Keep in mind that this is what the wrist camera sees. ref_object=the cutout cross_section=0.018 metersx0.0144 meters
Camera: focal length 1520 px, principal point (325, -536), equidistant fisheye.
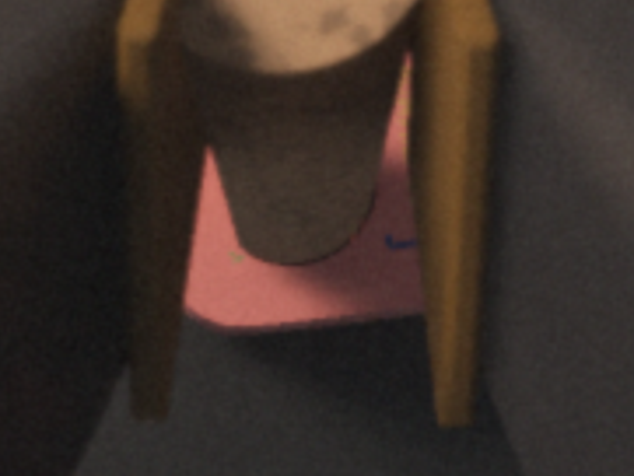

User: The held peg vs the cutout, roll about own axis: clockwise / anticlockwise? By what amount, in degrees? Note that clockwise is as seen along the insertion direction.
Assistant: Clockwise, 8°
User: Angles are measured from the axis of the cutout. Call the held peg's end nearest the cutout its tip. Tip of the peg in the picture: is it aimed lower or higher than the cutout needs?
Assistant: lower
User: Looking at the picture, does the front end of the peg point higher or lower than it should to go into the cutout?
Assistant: lower
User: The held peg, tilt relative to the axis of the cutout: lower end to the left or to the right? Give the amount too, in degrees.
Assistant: Right, 3°
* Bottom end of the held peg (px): (288, 182)
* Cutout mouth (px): (289, 182)
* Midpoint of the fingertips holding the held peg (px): (309, 4)
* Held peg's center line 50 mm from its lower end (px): (283, 64)
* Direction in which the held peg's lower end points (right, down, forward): [-0.01, 0.60, 0.80]
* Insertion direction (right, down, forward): [-0.07, 0.57, 0.82]
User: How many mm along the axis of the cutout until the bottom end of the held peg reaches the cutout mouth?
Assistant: Unclear when looking along the axis: probably 0 to 15 mm. A look from the side would settle it.
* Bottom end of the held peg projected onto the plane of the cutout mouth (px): (288, 183)
